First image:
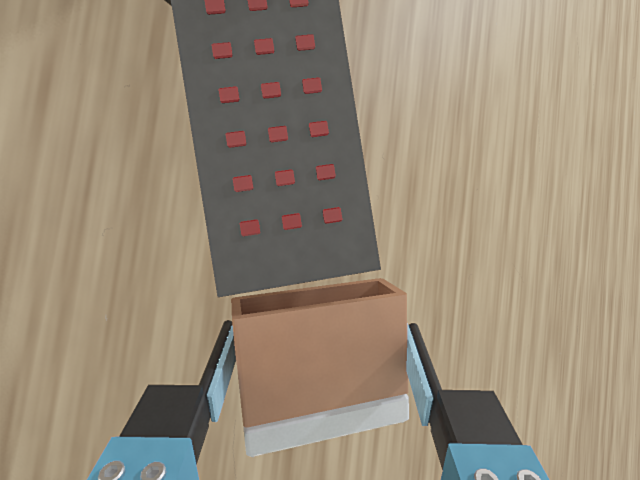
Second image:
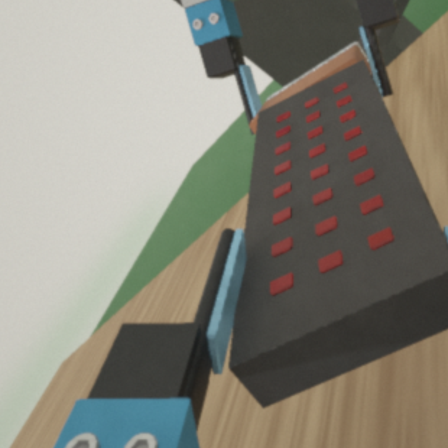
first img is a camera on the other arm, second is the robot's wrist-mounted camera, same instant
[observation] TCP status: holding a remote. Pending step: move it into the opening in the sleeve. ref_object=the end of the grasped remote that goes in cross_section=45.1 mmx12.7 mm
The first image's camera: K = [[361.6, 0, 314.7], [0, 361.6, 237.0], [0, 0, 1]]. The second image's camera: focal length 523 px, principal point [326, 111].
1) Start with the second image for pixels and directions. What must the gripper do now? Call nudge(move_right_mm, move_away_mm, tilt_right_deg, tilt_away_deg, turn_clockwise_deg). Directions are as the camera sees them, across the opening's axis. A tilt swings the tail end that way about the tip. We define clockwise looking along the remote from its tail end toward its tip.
nudge(-0.2, 7.0, -10, -4, -6)

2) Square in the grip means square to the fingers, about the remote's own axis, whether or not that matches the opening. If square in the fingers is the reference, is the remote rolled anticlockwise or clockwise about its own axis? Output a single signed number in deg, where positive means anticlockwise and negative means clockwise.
+26
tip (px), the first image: [299, 281]
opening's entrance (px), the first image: [317, 296]
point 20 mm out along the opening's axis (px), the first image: [313, 231]
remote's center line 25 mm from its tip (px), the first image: [286, 195]
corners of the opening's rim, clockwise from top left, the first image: [239, 299], [378, 280], [396, 292], [241, 314]
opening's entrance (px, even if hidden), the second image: [313, 111]
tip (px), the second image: [317, 99]
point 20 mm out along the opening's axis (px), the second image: [307, 126]
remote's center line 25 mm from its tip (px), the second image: [321, 127]
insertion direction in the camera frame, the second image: [0.08, -0.28, 0.96]
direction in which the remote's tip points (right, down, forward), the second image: [-0.07, -0.40, 0.91]
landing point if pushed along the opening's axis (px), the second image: [319, 95]
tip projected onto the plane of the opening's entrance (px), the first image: [301, 302]

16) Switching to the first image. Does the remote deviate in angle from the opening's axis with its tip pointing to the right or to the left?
right

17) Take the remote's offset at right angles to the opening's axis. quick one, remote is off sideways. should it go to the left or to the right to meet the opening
to the right

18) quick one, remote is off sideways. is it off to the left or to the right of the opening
to the left
